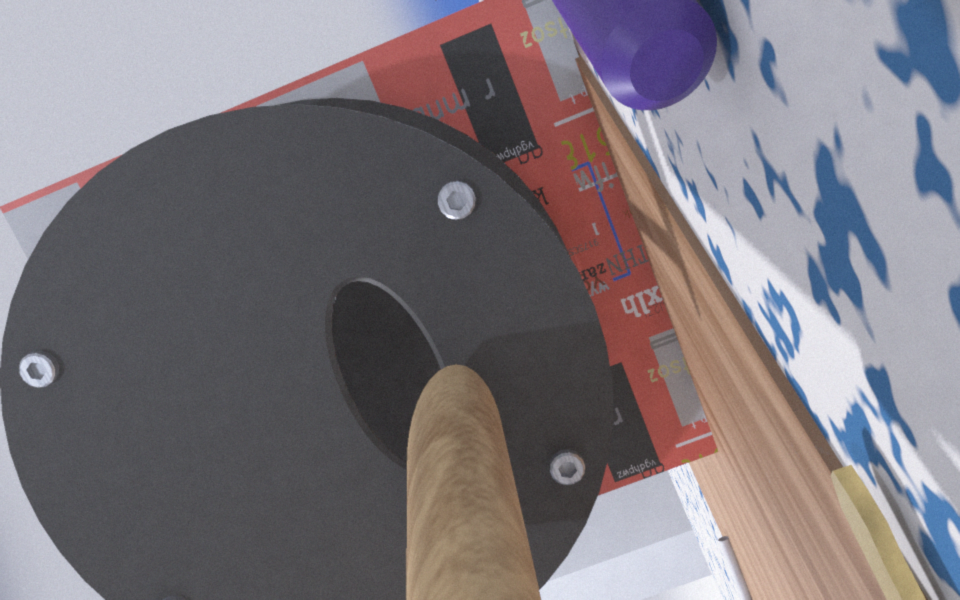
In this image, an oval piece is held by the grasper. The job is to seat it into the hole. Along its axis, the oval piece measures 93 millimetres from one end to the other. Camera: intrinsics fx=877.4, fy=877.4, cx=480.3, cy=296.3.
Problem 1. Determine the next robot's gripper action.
Swing the oval piece's tail end 5.0° to the left and 2.6° toward the viewer, pivoting on its tip. Roll it 22.1° anticlockwise, as seen from its tail end. Move the oval piece 14.3 mm to the left and 10.9 mm toward the viewer. Then slide it straight in.
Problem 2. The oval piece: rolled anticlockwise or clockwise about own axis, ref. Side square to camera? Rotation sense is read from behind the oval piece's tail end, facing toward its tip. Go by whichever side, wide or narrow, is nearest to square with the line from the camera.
clockwise
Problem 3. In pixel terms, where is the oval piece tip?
[456, 464]
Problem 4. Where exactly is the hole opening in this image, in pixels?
[392, 378]
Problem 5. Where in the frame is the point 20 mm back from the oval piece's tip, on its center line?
[462, 525]
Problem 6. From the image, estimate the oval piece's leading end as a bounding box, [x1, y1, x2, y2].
[407, 366, 505, 555]
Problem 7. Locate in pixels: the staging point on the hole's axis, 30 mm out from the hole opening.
[373, 443]
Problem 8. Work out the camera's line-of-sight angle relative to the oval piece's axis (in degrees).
28.6
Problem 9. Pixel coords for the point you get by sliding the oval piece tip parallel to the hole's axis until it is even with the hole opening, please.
[457, 443]
